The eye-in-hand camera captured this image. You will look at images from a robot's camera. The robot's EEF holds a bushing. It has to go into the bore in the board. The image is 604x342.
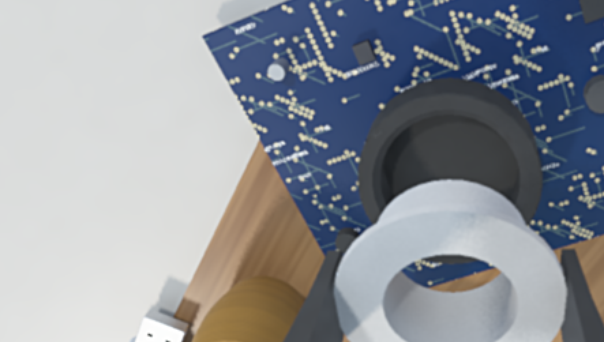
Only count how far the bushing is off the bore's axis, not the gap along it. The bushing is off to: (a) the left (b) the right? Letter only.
b
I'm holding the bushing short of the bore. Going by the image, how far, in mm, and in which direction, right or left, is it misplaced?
1.0 mm, right
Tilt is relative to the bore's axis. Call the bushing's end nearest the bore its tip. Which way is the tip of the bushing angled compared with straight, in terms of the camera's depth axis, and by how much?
Toward the camera, 7.2°
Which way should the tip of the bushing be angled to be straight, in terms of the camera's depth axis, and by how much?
Away from the camera, 7.2°
